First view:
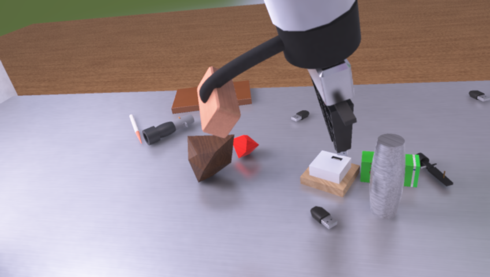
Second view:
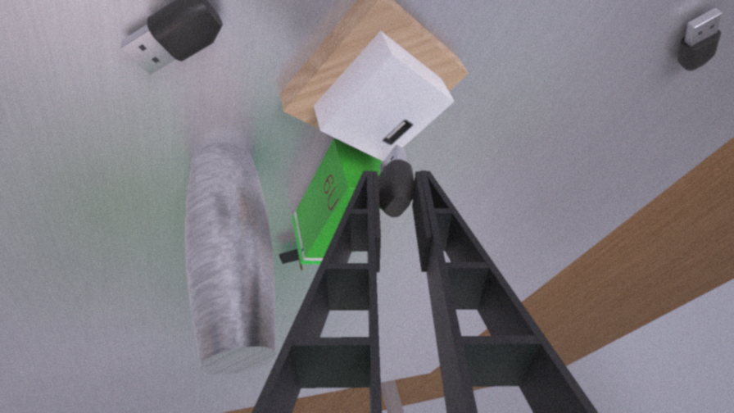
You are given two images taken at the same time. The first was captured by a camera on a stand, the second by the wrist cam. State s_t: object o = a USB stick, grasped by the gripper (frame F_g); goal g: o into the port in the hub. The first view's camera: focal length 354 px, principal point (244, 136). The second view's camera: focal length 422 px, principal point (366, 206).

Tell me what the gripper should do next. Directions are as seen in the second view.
Swing the USB stick's rear end 9° right and 17° farther from the camera, pivoting on its tip. Twist it 10° clockwise, as seen from its rear end. Move the USB stick 0.006 m right and 0.004 m closer to the camera. Then guide it straight in.
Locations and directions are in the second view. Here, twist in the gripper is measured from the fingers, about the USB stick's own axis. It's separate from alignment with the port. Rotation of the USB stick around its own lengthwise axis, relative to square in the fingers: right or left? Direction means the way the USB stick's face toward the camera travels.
Right
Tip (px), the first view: (342, 154)
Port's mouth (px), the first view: (336, 158)
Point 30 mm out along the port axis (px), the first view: (337, 137)
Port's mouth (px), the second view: (397, 132)
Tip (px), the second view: (392, 157)
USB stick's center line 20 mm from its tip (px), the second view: (395, 188)
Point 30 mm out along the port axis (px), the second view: (422, 189)
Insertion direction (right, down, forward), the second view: [-0.25, -0.79, 0.56]
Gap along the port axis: 0.007 m
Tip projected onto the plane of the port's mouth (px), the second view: (387, 144)
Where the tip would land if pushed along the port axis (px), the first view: (342, 159)
